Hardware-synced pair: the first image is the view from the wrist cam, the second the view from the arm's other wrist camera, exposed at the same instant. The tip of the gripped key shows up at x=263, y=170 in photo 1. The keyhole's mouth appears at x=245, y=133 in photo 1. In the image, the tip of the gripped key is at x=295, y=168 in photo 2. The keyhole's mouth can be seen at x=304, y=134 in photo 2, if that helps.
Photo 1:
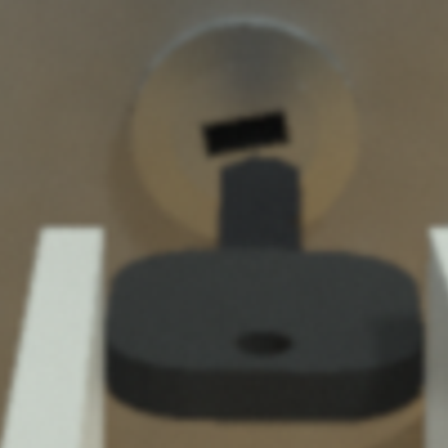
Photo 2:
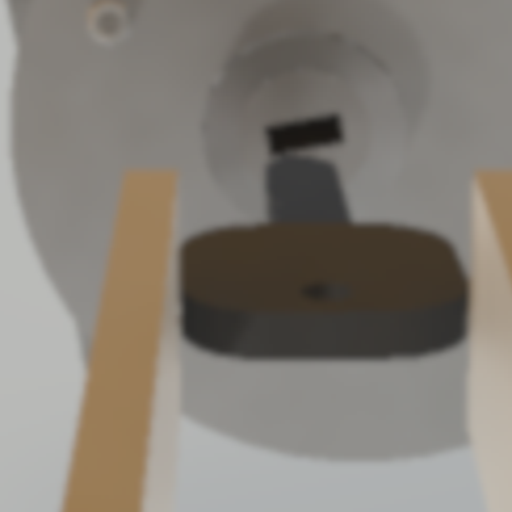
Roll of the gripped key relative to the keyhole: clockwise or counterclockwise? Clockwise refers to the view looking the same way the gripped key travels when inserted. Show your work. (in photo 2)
Across its tip, its midline runs from x=283, y=168 to x=306, y=168
Matched to the keyhole, that would run from x=284, y=170 to x=306, y=166
So it's rolled about 11° clockwise
Answer: clockwise
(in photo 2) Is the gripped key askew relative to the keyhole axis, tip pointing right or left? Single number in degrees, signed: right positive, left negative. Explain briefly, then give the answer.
Tip at x=295, y=168
30 mm back along its center line: x=317, y=272
If it were straight, that would be at x=310, y=280
The difference has a component of 8.2 px right
At about 12.84 px/mm, that's 8.2 / 12.84 = 0.6 mm
Its tail end leans asin(0.6 / 30) = 1° that way, so its tip points left
Answer: -1
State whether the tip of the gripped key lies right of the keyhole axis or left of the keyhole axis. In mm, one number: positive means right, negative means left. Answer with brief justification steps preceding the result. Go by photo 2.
Tip at x=295, y=168, keyhole at x=304, y=134
Gap along the axis ≈ 11.0 mm
Pushed straight in, it lands at x=290, y=136
Its miss has a component of 14.0 px left
Scale that way ≈ 10.28 px/mm
Offset = 14.0 / 10.28 = 1.4 mm
Answer: -1.4
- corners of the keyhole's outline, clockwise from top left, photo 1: x=199, y=124, x=284, y=109, x=291, y=143, x=206, y=158
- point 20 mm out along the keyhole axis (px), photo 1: x=248, y=207
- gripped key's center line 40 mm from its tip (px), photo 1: x=263, y=368
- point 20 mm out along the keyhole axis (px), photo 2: x=314, y=196
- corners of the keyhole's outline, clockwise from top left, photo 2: x=263, y=126, x=339, y=112, x=345, y=142, x=269, y=157
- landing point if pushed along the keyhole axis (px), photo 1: x=261, y=132
